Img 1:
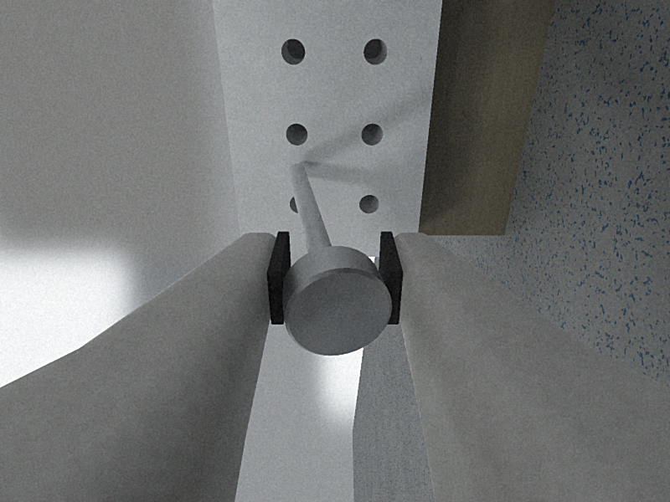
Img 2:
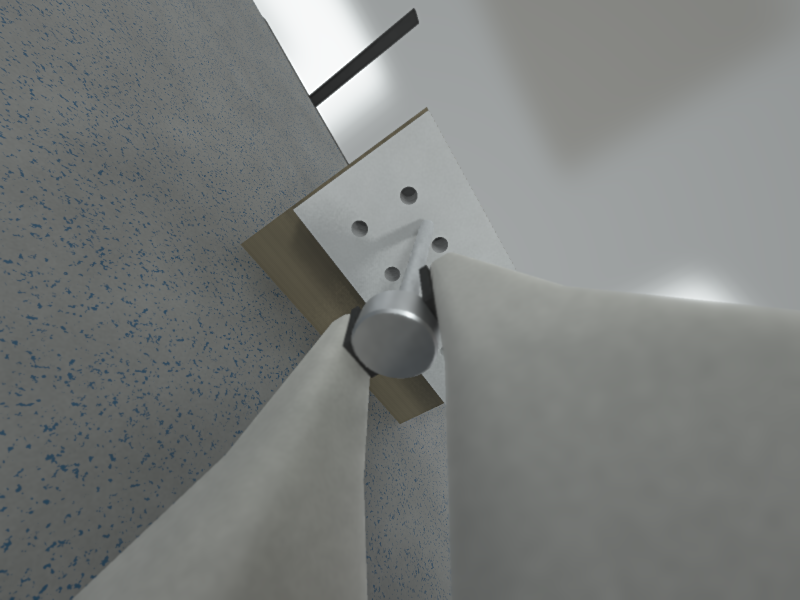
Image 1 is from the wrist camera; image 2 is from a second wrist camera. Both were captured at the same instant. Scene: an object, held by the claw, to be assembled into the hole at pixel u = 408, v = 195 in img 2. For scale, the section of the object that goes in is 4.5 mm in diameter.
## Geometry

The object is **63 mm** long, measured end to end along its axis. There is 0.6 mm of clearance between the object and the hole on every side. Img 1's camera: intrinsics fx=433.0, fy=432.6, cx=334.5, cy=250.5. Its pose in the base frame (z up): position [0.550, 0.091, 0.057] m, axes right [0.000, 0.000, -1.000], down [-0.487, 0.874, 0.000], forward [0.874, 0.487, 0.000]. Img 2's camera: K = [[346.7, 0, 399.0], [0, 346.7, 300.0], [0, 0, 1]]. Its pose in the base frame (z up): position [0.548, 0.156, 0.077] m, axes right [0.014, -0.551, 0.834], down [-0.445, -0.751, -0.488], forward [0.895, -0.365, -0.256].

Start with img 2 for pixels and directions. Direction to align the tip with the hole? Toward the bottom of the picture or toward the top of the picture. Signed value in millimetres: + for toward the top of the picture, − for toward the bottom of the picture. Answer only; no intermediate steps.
9.0

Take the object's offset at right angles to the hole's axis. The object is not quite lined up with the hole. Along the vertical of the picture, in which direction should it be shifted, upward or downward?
Upward
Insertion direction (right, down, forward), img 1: [0.00, -0.49, 0.87]

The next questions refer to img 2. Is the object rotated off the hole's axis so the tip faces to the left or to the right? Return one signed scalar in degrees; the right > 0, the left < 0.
8

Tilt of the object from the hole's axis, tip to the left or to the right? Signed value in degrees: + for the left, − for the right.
-8
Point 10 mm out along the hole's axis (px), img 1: (297, 219)
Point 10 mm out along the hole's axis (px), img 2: (409, 201)
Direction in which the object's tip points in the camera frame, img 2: [0.16, -0.52, 0.84]
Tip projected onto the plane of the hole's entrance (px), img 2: (426, 223)
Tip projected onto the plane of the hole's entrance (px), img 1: (297, 167)
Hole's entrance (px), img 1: (299, 204)
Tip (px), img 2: (427, 225)
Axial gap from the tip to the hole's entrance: 3.3 mm
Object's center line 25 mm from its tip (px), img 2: (418, 257)
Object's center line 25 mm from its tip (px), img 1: (307, 209)
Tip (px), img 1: (296, 171)

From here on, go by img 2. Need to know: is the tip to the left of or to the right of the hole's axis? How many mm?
Right, 6.1 mm

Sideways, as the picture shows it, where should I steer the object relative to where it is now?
Further left
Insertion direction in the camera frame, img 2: [0.01, -0.45, 0.90]

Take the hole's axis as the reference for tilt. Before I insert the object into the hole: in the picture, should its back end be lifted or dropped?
Lifted

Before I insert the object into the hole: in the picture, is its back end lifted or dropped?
Dropped
